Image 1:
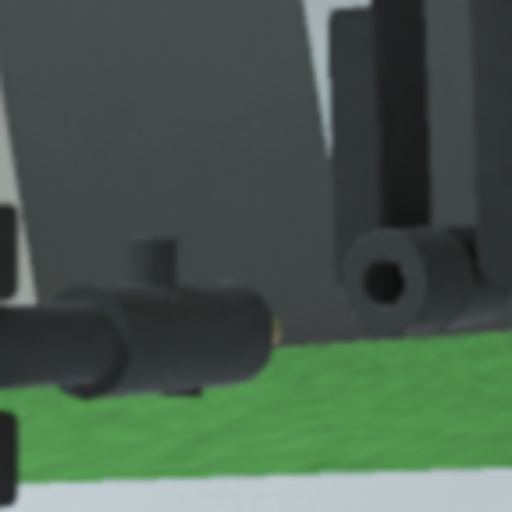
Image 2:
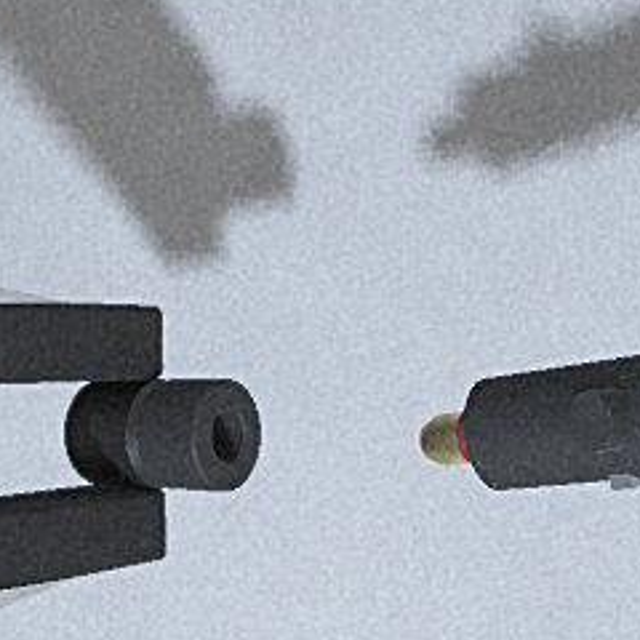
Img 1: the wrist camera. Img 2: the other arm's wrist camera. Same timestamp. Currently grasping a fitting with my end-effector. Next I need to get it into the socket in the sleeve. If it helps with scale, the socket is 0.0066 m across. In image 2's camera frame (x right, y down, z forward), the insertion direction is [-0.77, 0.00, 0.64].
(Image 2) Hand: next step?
Swing the fitting's back end 7° toward the bottom of the picture and 3° away from the viewer, pivoting on its tip. Move the fitting 4.8 mm toward the viewer. Then slide it straight in.
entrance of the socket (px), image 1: (383, 282)
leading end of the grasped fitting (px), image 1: (265, 331)
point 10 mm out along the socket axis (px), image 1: (340, 286)
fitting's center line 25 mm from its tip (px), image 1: (154, 338)
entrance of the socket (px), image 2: (229, 435)
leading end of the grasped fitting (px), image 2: (429, 441)
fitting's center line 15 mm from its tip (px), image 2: (548, 427)
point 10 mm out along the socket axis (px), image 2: (295, 437)
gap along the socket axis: 25.6 mm
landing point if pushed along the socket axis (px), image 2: (252, 436)
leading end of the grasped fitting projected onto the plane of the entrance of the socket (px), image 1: (381, 317)

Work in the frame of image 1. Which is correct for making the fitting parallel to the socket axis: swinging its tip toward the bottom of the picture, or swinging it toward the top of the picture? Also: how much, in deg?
up, 2°

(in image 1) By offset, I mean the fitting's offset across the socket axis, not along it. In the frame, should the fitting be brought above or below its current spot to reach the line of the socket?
Above

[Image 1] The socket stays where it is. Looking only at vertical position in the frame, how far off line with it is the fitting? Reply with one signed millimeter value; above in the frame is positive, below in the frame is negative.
-4.7 mm

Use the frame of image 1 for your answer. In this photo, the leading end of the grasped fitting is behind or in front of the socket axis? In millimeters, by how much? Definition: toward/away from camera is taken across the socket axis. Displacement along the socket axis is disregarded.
behind, 0.9 mm
